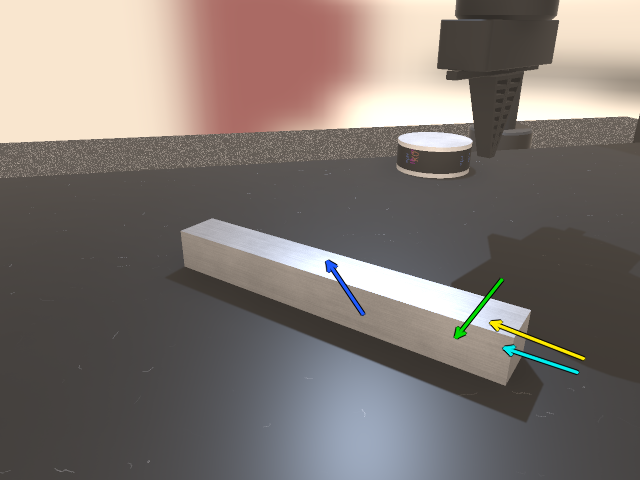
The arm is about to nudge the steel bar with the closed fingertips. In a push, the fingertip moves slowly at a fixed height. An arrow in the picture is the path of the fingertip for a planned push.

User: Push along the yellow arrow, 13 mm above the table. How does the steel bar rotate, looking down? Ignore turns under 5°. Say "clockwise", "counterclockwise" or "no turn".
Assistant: no turn
